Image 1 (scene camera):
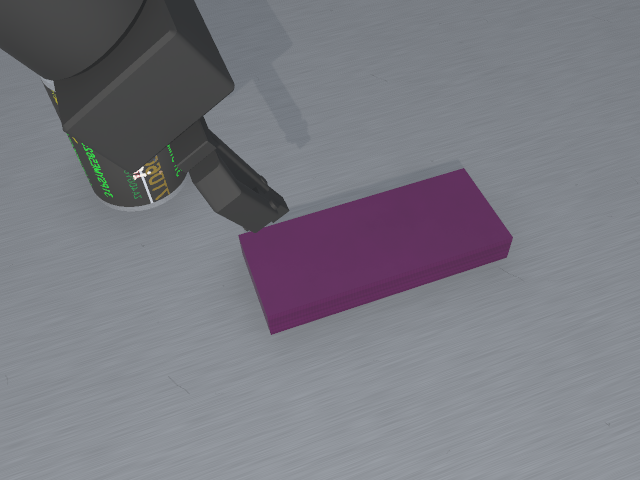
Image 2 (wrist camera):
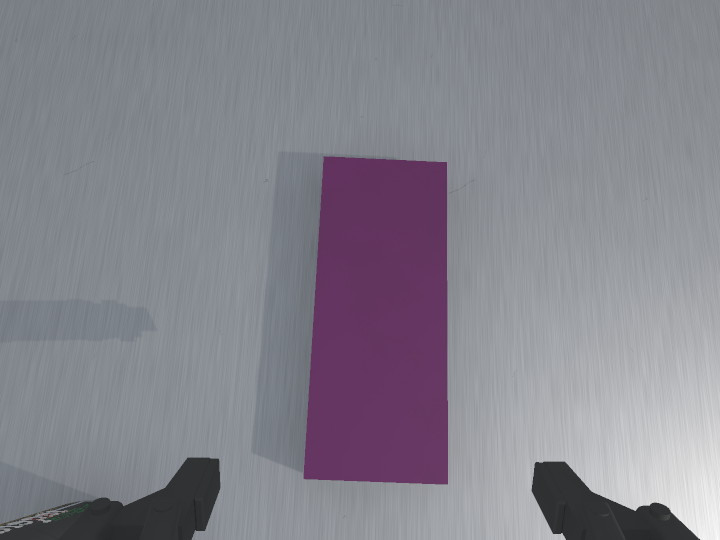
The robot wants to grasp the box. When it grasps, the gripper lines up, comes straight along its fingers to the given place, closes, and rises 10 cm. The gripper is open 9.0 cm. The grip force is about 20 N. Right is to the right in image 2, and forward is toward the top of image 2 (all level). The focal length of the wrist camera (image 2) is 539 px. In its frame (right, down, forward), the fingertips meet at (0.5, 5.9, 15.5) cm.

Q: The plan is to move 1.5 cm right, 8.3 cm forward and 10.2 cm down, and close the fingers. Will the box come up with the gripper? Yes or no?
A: Yes

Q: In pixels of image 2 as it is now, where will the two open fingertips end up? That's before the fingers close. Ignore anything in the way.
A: (304, 280) and (480, 283)
